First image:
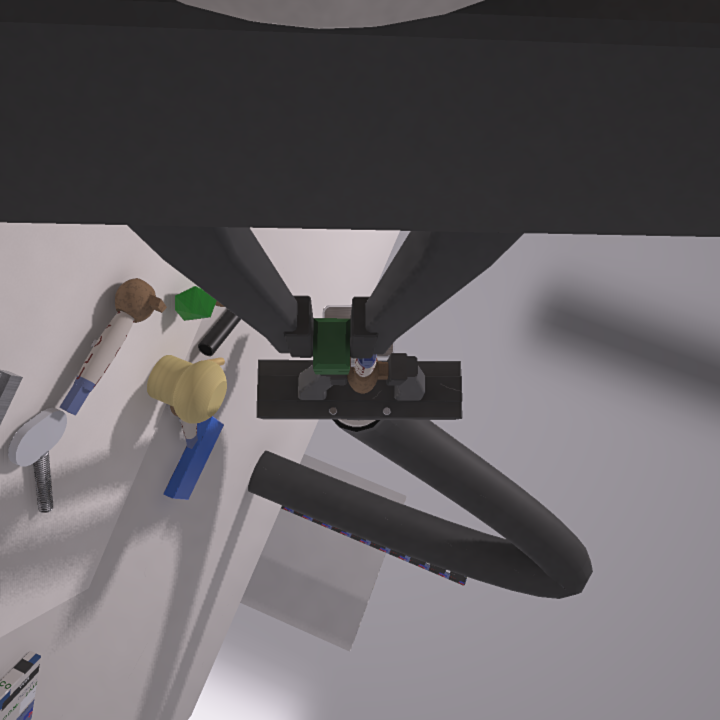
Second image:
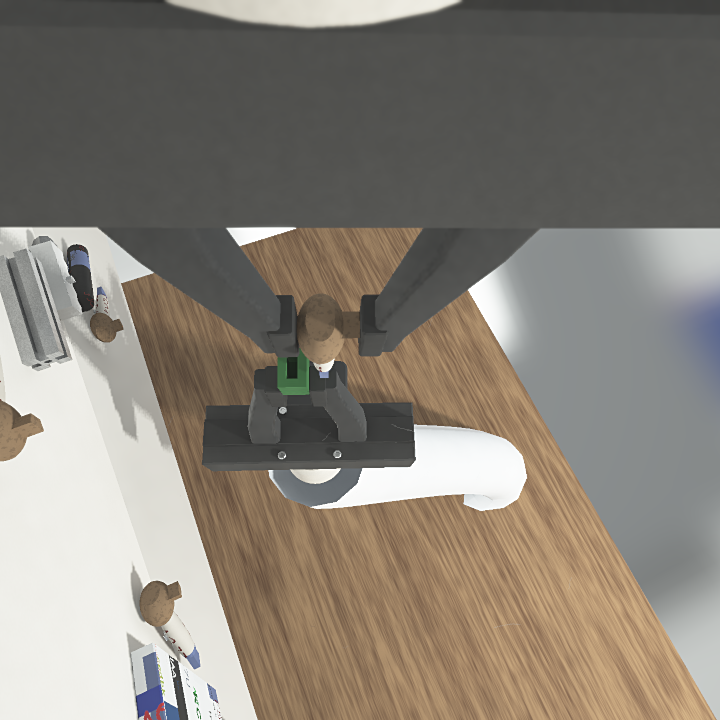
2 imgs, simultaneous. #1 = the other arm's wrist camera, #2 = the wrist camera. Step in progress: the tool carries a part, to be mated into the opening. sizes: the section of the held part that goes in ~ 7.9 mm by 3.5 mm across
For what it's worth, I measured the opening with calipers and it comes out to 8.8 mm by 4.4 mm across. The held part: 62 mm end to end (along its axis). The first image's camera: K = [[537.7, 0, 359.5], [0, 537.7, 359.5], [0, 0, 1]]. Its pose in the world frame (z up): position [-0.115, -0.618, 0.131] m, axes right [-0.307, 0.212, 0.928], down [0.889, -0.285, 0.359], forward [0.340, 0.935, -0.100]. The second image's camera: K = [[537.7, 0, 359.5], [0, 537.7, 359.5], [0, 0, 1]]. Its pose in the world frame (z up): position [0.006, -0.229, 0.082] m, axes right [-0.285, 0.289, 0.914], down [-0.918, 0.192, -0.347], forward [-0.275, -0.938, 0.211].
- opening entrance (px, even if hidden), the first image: (332, 351)
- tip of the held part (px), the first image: (368, 350)
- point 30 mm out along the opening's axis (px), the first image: (332, 360)
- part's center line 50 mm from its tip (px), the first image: (362, 368)
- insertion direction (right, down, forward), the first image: [0.05, -0.10, -0.99]
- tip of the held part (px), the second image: (324, 368)
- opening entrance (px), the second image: (292, 367)
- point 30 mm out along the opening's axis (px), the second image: (284, 351)
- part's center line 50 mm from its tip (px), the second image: (321, 332)
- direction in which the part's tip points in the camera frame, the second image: [-0.05, 0.24, 0.97]
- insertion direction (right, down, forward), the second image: [-0.03, 0.20, 0.98]
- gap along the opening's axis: 0 mm
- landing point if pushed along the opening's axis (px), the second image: (324, 368)
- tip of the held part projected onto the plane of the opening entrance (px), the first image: (368, 350)
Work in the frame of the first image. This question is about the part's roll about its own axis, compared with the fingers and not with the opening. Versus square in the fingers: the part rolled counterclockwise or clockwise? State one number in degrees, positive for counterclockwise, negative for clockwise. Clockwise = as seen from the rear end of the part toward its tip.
0
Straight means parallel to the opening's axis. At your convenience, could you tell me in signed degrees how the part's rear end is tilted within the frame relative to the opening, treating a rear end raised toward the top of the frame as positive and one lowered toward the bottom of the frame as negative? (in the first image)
-2°
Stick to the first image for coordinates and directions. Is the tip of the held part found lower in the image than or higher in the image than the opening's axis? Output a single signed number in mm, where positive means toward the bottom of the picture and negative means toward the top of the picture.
-1
